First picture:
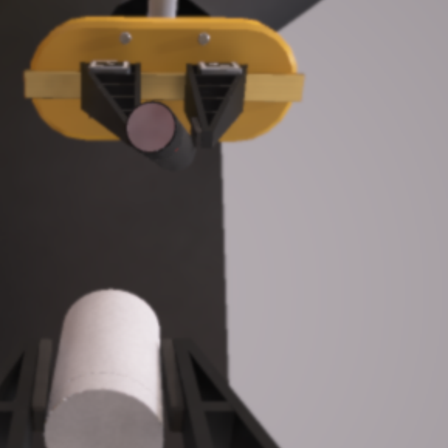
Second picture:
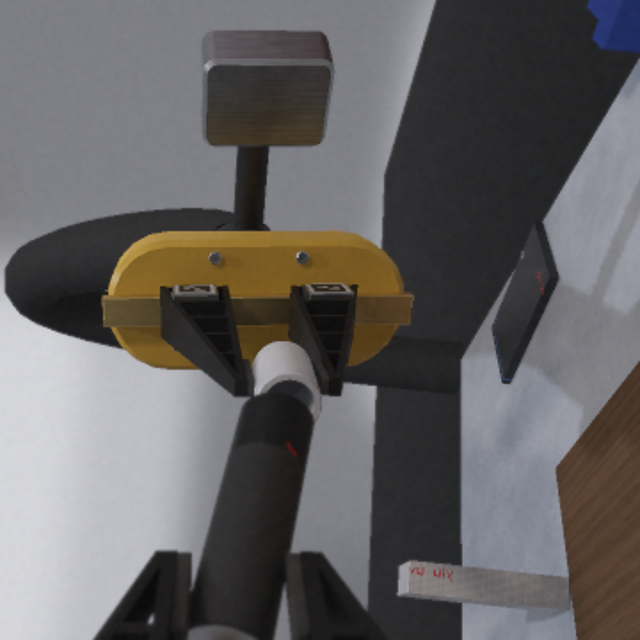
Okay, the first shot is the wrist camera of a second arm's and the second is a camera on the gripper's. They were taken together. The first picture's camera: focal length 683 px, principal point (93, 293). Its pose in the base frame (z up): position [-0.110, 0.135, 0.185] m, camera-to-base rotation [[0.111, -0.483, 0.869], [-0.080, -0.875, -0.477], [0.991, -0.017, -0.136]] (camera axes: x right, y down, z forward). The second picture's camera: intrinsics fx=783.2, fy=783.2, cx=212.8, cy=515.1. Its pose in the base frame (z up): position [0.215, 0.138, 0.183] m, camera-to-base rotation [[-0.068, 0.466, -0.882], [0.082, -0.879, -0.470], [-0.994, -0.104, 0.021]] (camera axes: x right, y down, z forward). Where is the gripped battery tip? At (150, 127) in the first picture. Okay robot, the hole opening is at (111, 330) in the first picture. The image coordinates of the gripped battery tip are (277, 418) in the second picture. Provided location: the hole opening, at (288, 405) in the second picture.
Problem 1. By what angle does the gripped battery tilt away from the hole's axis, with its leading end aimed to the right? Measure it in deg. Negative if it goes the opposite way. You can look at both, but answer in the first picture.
-11

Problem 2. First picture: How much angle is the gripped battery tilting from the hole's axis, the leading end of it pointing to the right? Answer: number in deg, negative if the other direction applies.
-11

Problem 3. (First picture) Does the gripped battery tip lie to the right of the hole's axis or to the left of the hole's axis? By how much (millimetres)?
right, 8.1 mm

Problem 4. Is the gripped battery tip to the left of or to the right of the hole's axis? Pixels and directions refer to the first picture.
right

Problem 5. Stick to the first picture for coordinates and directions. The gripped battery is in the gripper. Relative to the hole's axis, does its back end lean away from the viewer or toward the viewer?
away

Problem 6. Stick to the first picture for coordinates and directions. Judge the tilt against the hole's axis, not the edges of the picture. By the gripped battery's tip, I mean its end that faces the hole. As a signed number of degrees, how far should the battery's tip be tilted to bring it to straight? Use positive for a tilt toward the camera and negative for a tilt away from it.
-24°

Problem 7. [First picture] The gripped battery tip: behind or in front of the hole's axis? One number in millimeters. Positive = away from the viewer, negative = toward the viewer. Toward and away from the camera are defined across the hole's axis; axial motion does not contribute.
-22.3

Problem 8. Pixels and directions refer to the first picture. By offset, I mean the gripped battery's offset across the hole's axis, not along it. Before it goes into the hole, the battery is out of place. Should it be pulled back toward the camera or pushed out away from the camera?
Pushed out
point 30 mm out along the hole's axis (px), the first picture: (115, 263)
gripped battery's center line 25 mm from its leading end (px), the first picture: (164, 140)
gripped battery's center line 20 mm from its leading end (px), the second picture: (258, 498)
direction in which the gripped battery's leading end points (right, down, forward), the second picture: [0.21, -0.77, 0.60]
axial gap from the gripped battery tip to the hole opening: 68.8 mm
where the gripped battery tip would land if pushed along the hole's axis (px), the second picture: (263, 326)
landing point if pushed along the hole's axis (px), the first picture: (155, 228)

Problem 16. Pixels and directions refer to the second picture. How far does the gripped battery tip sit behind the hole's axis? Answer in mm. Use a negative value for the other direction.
-23.5

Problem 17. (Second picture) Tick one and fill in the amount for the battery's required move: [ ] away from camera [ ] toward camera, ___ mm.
Away from camera, 23.5 mm

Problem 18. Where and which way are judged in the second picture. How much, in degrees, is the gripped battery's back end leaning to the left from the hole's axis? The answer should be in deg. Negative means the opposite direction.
16

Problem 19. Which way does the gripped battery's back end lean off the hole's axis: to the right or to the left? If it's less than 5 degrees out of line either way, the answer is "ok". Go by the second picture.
left

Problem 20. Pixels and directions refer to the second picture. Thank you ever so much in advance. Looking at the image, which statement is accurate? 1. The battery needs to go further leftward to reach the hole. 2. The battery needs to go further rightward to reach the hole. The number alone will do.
2

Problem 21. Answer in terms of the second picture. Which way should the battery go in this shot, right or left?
It should go right.
